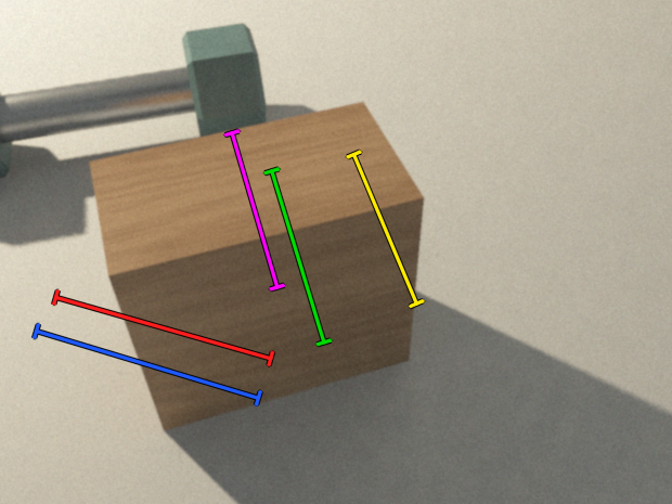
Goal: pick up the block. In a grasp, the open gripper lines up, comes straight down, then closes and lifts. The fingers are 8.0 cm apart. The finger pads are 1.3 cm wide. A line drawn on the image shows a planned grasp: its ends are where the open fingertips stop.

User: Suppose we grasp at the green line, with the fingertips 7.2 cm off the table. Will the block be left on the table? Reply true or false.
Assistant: true
